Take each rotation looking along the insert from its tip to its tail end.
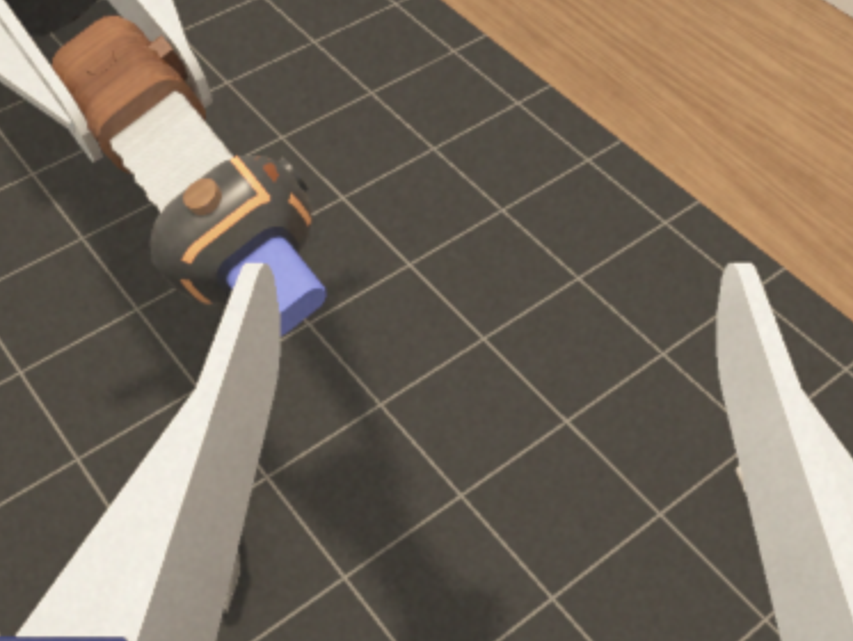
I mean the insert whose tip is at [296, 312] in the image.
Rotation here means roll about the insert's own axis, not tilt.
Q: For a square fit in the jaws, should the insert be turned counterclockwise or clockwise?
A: clockwise

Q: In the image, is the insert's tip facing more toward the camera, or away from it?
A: toward
